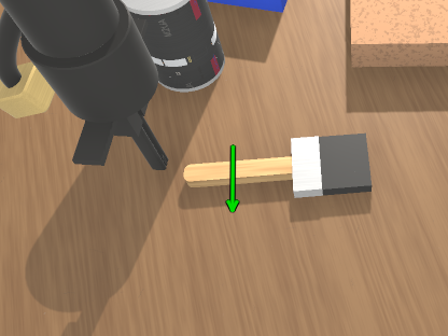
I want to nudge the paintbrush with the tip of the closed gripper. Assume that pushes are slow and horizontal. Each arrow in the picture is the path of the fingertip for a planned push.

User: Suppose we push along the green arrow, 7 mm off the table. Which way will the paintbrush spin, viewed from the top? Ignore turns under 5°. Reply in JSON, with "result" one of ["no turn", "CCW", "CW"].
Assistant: {"result": "CCW"}
